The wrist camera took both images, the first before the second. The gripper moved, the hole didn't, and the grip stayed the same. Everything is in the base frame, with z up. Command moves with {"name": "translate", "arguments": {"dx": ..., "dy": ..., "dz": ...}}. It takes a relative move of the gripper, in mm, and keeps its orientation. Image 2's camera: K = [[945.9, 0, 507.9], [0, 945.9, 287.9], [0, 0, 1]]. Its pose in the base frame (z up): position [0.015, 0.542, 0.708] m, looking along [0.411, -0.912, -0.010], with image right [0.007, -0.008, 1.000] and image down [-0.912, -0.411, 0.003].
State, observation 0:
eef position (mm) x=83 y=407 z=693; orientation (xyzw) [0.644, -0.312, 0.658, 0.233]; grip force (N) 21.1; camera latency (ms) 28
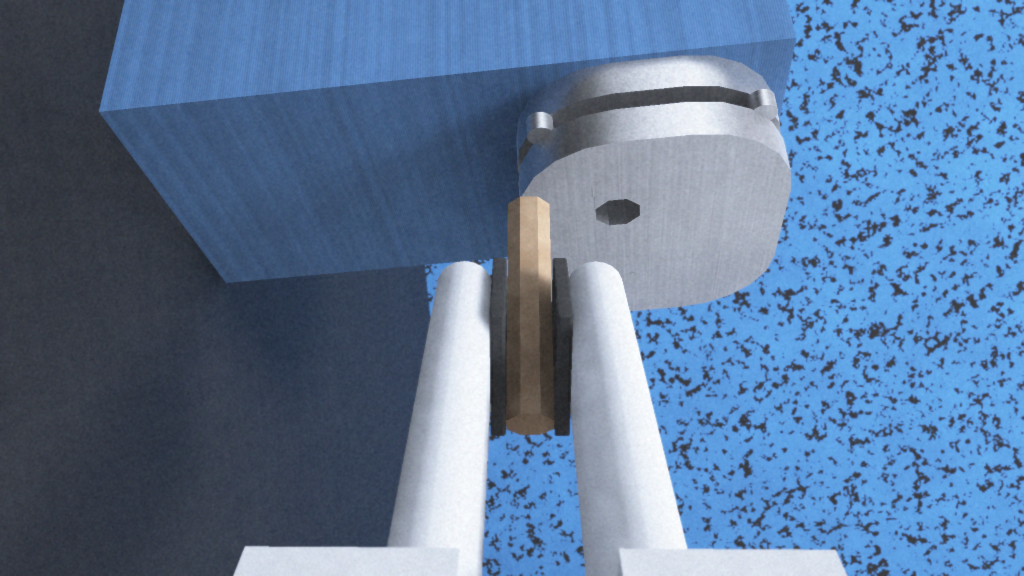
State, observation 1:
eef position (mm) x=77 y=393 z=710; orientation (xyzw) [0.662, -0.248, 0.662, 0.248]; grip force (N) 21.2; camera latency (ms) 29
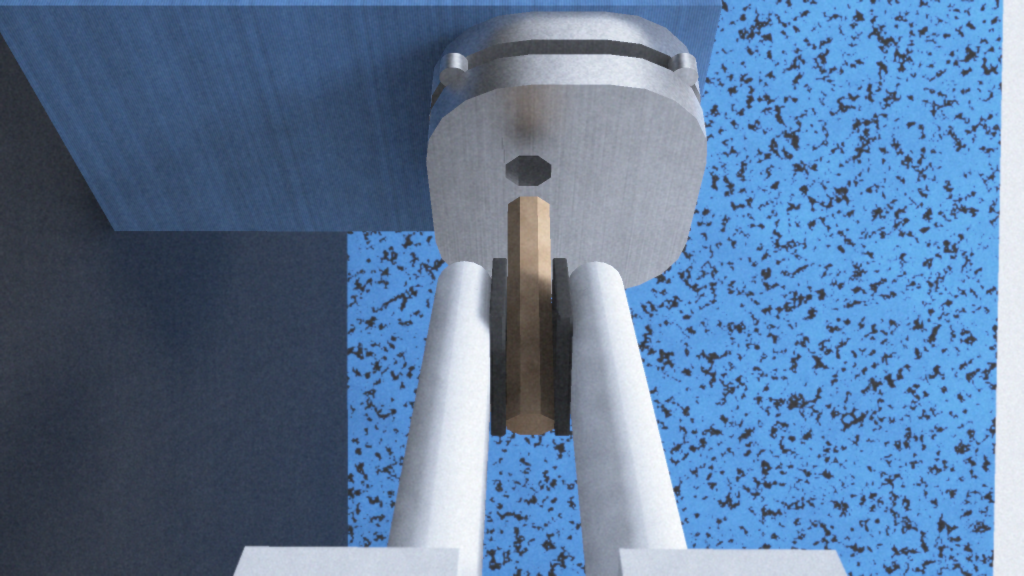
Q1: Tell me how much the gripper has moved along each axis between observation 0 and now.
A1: x=-6 y=-14 z=17
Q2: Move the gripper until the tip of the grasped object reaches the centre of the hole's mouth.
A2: {"name": "translate", "arguments": {"dx": 9, "dy": -1, "dz": 0}}
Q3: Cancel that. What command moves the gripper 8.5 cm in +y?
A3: {"name": "translate", "arguments": {"dx": 0, "dy": 85, "dz": 0}}
